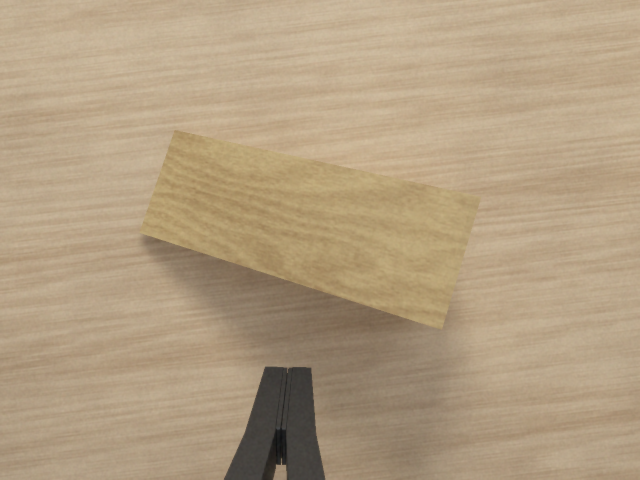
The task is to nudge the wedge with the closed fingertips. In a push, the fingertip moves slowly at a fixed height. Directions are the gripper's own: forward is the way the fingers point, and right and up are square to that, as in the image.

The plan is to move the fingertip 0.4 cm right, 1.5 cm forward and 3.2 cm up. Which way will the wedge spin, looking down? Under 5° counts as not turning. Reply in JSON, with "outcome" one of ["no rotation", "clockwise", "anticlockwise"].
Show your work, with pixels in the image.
The push goes from [288, 383] to [302, 262].
In the image, it goes mostly up.
The center of mass is at [335, 233].
The push's line passes left of the center of mass.
Pushing up, left of the center of mass, turns it clockwise.
Answer: {"outcome": "clockwise"}

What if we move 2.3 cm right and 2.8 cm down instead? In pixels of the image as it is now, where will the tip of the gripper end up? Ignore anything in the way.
[362, 460]

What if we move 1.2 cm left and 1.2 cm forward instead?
[252, 360]

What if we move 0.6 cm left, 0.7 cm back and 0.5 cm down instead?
[265, 410]
